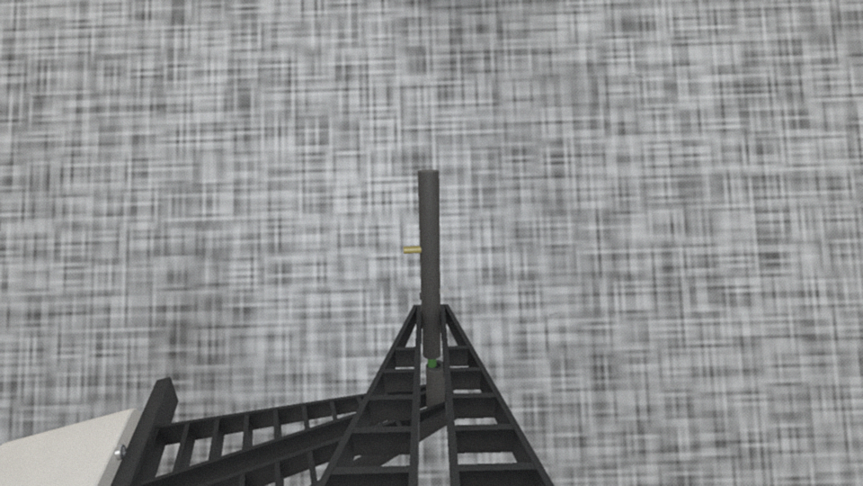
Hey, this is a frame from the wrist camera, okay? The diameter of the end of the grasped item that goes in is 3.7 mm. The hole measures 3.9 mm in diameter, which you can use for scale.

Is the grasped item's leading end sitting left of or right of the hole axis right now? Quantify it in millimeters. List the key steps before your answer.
Leading end at (431, 365), hole at (435, 365)
Gap along the axis ≈ 0.1 mm
Pushed straight in, it lands at (431, 365)
Its miss has a component of 3.7 px left
Scale that way ≈ 2.5 px/mm
Offset = 3.7 / 2.5 = 1.5 mm
Final answer: Left, 1.5 mm
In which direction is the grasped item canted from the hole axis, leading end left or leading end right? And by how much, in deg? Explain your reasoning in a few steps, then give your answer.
Leading end at (431, 365)
50 mm back along its center line: (429, 246)
If it were straight, that would be at (429, 246)
The difference has a component of 0.0 px left
At about 2.78 px/mm, that's 0.0 / 2.78 = 0.0 mm
Its rear end leans asin(0.0 / 50) = 0° that way
Final answer: 0°
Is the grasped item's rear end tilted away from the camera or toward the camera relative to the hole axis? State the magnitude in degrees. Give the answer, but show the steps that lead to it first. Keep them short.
Leading end at (431, 365)
50 mm back along its center line: (429, 246)
If it were straight, that would be at (429, 246)
The difference has a component of 0.0 px away from the camera
At about 0.88 px/mm, that's 0.0 / 0.88 = 0.0 mm
Its rear end leans asin(0.0 / 50) = 0° that way
Final answer: 0°
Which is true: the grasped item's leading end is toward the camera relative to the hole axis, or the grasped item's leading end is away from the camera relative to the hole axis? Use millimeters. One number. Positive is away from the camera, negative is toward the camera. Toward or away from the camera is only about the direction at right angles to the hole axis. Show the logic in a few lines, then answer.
Leading end at (431, 365), hole at (435, 365)
Gap along the axis ≈ 0.1 mm
Pushed straight in, it lands at (431, 365)
Its miss has a component of 0.0 px toward the camera
Scale that way ≈ 1.52 px/mm
Offset = 0.0 / 1.52 = 0.0 mm
Final answer: 0.0
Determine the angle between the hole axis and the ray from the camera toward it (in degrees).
54°
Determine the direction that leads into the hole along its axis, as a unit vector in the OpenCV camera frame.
[0.01, 0.95, 0.32]
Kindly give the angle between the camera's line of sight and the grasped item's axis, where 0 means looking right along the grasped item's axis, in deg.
54°
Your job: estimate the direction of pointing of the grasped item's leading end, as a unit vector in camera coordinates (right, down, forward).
[0.01, 0.95, 0.32]
